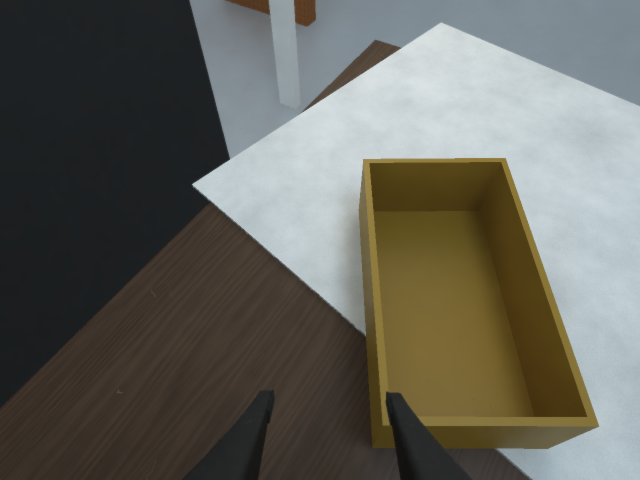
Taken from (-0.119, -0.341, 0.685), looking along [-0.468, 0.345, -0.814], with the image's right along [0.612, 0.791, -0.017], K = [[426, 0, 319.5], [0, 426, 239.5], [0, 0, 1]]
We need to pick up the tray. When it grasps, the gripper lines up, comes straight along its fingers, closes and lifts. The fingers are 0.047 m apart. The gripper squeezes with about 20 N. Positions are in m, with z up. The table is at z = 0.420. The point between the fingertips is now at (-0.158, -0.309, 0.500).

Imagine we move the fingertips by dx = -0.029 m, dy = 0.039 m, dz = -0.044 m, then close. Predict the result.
It's held firmly, and lifts cleanly.

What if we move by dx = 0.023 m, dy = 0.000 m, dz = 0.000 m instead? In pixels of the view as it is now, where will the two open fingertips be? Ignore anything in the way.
(307, 442) and (425, 444)

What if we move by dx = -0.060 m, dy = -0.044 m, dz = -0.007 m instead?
(124, 356) and (225, 357)

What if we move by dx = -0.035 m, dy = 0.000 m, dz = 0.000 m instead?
(231, 333) and (332, 334)

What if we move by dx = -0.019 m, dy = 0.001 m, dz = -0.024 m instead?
(260, 376) and (355, 377)
